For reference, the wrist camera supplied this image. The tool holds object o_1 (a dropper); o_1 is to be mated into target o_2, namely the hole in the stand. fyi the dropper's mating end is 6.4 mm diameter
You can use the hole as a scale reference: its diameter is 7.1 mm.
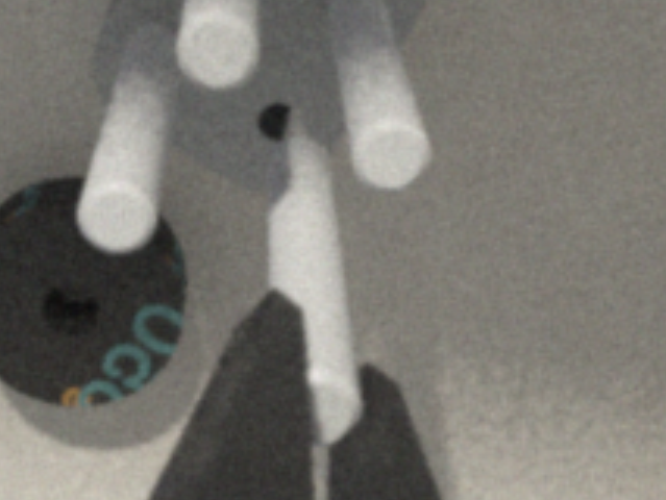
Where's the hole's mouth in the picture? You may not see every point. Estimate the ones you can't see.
(278,122)
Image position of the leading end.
(294,111)
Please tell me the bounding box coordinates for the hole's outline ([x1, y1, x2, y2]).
[258, 103, 298, 141]
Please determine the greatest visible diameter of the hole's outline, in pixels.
40
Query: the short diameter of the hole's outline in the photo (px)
38
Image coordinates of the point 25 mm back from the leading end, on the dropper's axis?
(298,162)
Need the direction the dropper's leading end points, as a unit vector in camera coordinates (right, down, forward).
[-0.04, -0.47, 0.88]
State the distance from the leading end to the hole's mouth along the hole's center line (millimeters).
8.2
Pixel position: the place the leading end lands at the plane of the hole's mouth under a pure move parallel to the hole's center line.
(293,96)
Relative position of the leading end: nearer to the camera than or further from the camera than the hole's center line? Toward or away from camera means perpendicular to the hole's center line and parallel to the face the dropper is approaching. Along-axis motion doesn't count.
nearer
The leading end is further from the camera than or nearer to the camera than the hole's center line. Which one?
nearer
